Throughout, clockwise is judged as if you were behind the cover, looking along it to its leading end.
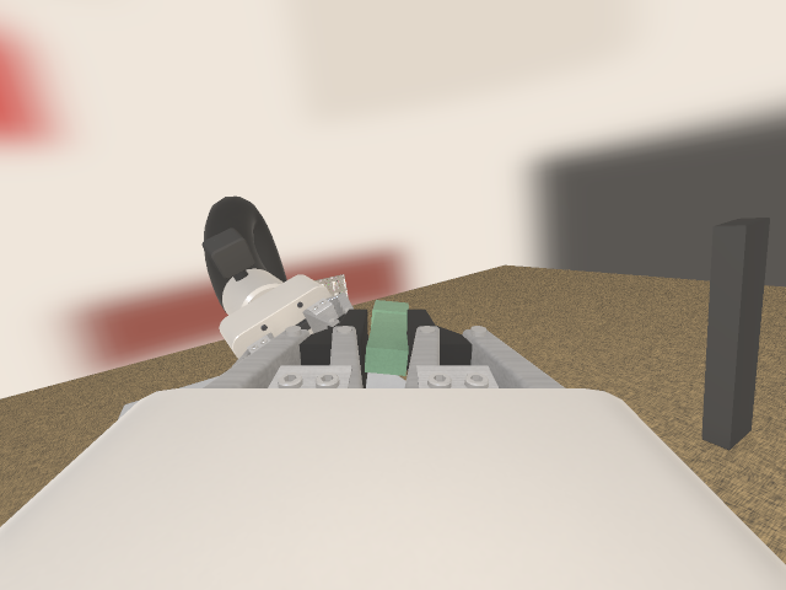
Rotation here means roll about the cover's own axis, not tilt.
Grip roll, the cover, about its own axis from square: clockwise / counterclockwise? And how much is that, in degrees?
Clockwise, 5 degrees
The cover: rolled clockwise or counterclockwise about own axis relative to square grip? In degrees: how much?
Clockwise, 5 degrees
